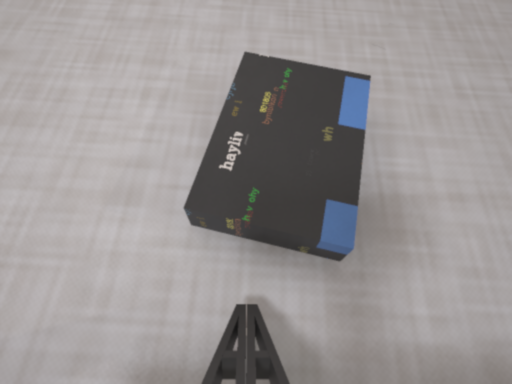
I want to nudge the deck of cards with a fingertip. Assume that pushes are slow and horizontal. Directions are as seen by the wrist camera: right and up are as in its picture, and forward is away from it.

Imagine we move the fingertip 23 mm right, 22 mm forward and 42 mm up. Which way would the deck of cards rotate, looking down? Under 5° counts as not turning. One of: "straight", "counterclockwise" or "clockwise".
counterclockwise
